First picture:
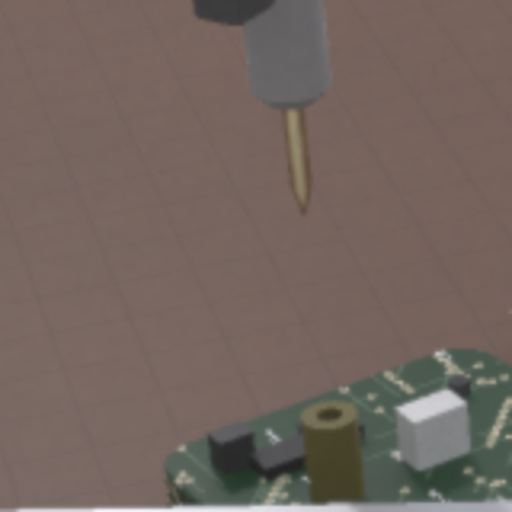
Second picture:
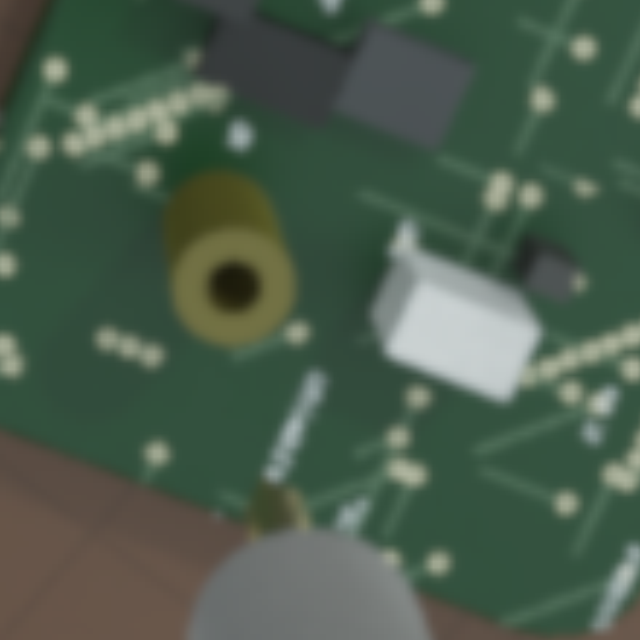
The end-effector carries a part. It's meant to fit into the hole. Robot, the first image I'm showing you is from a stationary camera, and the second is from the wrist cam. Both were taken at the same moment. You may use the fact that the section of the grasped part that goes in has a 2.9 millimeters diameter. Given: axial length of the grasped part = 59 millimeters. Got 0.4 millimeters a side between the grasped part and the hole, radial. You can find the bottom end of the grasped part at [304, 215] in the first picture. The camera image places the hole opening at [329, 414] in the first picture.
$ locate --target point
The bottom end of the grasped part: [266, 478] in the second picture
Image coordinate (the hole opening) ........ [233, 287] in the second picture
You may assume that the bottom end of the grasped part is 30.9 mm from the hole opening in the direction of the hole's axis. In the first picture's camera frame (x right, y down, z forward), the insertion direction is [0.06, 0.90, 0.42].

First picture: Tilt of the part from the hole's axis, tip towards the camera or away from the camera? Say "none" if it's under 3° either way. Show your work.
If it were straight, the part would be seen about 64° from end-on
It's seen about 64° from end-on
Its back end leans 64 - 64 = 0°
So: none
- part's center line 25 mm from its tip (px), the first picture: [286, 43]
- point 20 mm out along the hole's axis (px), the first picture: [316, 285]
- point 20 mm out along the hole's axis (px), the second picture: [263, 402]
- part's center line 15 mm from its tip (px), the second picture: [296, 601]
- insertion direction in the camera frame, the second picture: [-0.02, -0.22, 0.97]
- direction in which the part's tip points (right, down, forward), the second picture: [-0.02, -0.22, 0.98]
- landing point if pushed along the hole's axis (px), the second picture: [219, 287]
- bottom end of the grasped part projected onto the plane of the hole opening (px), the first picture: [325, 417]
